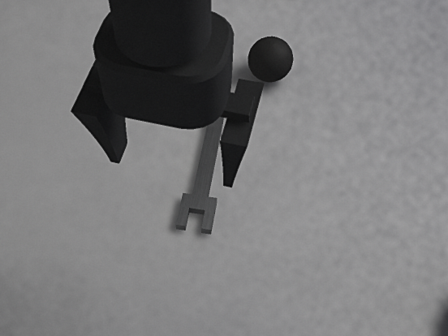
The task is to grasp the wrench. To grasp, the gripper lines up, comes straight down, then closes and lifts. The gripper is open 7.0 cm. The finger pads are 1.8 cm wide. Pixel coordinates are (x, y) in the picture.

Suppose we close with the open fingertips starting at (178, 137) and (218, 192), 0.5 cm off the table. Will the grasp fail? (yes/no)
yes
